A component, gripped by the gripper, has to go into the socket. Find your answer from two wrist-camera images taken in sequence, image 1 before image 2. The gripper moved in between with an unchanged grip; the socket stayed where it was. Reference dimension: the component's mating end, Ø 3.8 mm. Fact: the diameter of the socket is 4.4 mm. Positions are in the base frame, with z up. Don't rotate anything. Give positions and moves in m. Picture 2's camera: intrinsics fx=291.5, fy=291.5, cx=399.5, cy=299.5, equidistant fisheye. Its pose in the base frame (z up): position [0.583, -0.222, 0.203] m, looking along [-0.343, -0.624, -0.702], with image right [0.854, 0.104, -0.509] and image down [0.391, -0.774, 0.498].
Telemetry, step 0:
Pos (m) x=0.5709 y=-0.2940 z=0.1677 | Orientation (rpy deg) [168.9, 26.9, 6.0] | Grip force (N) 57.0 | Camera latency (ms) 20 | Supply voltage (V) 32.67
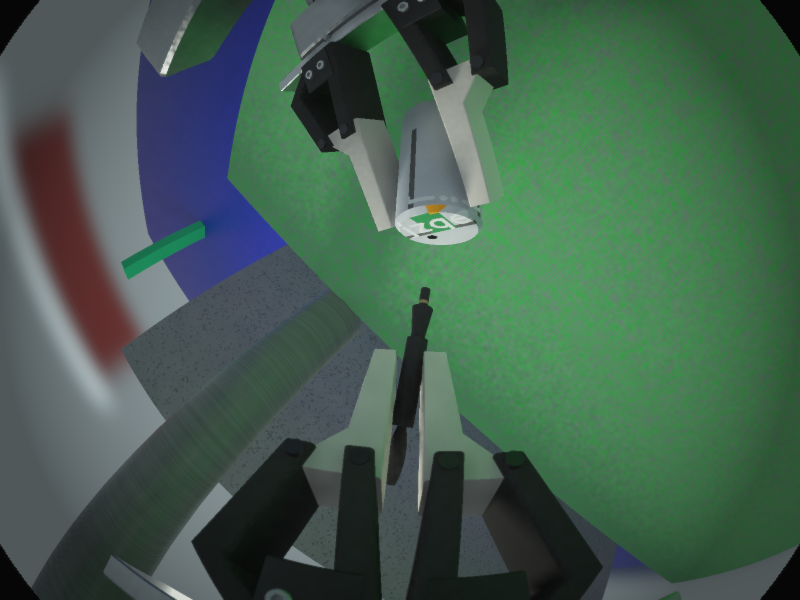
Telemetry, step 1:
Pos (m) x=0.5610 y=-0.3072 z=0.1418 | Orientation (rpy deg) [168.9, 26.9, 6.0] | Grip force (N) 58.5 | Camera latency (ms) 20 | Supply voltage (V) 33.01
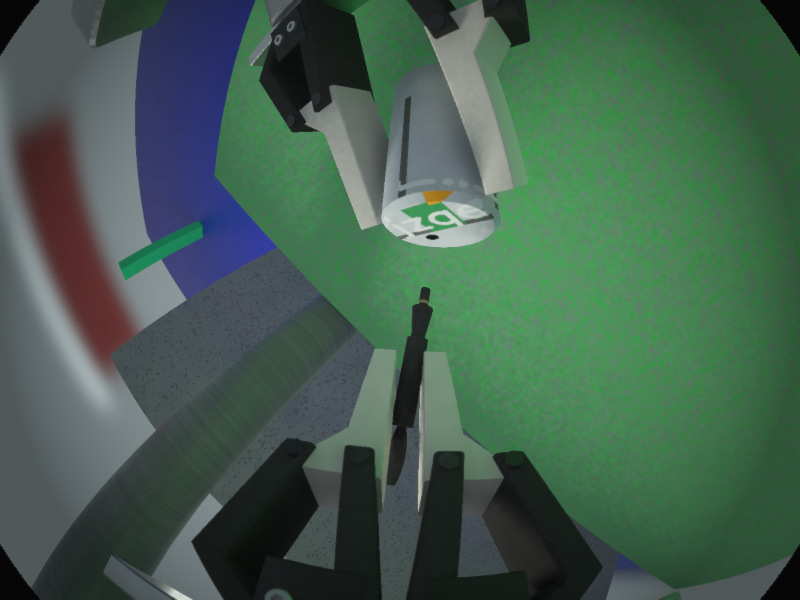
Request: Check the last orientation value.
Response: [168.9, 26.9, 6.0]
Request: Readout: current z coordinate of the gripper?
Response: 0.1418 m
